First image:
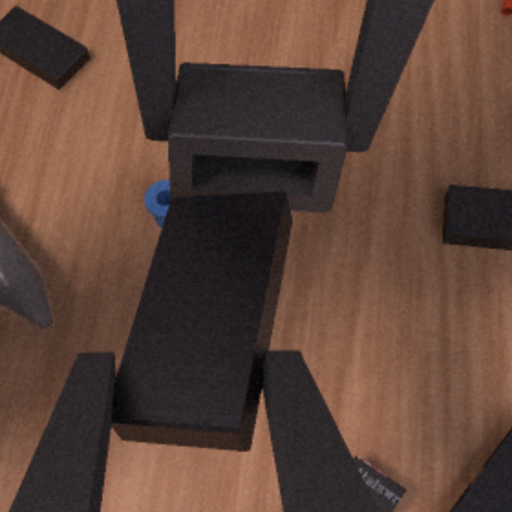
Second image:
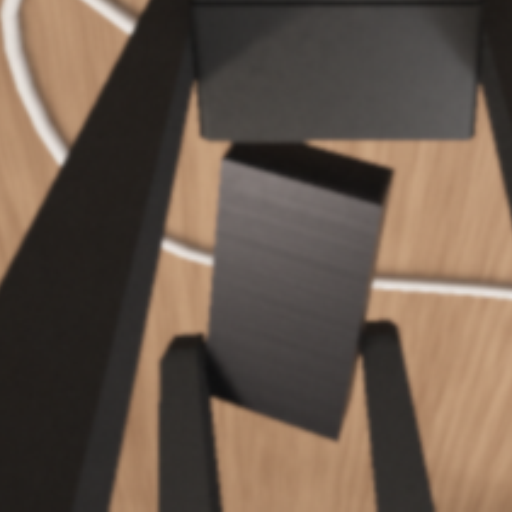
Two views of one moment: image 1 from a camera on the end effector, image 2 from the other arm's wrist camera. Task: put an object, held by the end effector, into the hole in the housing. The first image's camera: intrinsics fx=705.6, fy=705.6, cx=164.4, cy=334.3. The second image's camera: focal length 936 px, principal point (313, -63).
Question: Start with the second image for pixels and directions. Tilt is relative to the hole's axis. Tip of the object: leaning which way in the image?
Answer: Right

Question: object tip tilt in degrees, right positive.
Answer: 7

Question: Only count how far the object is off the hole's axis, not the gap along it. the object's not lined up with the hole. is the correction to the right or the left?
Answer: to the right

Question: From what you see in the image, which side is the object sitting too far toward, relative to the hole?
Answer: The left

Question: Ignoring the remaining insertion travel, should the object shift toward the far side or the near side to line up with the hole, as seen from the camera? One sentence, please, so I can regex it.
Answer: It should shift toward the far side.

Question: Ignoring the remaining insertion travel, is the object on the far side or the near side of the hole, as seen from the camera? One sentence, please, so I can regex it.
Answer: It is on the near side.

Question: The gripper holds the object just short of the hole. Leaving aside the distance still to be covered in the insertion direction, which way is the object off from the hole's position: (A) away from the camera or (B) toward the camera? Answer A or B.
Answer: B
